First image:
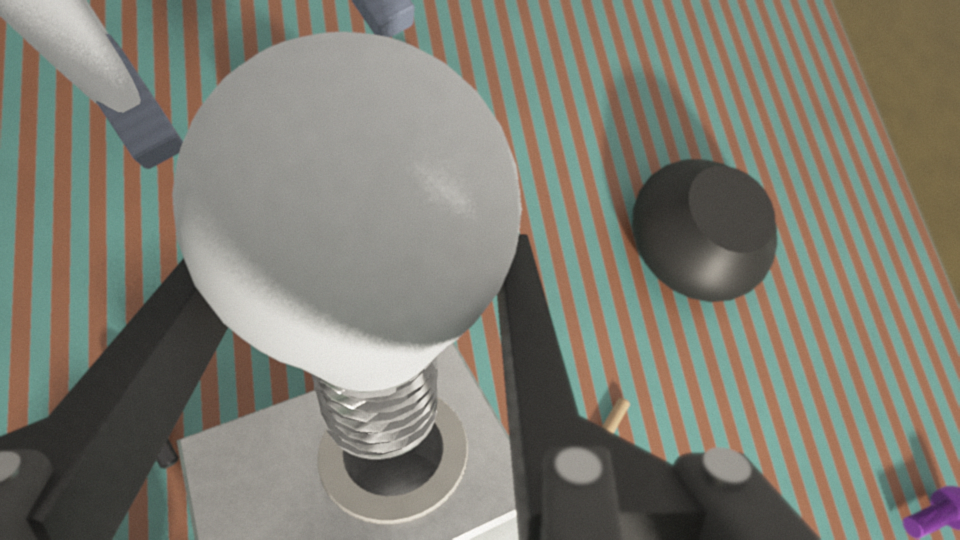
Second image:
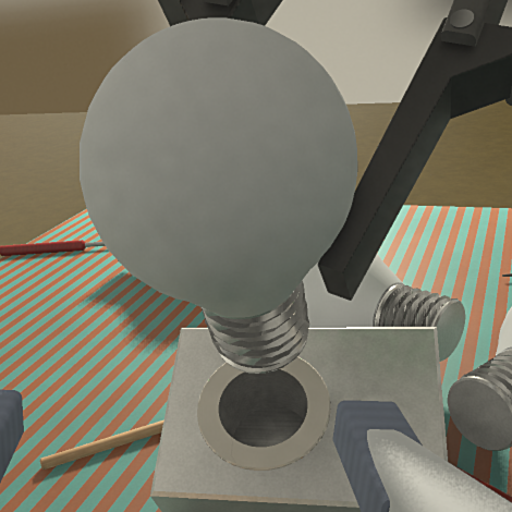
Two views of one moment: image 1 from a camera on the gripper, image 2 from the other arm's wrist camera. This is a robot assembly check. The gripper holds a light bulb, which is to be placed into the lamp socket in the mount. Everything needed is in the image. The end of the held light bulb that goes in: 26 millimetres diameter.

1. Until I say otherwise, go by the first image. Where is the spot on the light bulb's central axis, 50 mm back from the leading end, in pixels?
[360, 244]
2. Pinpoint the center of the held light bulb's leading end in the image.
[381, 410]
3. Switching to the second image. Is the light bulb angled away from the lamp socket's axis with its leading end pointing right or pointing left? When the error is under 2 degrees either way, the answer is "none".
none
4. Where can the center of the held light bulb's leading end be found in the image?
[261, 333]
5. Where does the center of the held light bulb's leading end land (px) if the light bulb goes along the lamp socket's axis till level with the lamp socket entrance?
[273, 387]
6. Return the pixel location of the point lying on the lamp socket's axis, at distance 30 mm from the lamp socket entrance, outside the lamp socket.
[248, 351]
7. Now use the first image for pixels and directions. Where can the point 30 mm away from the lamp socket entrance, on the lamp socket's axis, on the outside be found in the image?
[383, 382]
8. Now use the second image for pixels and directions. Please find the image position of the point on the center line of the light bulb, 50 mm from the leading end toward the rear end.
[225, 197]
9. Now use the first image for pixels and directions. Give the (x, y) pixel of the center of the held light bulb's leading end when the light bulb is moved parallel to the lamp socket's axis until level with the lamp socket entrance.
[391, 471]
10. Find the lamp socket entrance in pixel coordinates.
[393, 448]
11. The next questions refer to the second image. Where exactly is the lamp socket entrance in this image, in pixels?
[262, 405]
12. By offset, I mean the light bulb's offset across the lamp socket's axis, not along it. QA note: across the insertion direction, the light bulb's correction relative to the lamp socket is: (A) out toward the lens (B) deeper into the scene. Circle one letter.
A
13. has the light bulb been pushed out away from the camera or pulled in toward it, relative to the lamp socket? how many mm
pushed out away from the camera, 5.0 mm
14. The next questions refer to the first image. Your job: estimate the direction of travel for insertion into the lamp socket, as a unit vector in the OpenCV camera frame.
[-0.02, 0.70, 0.72]
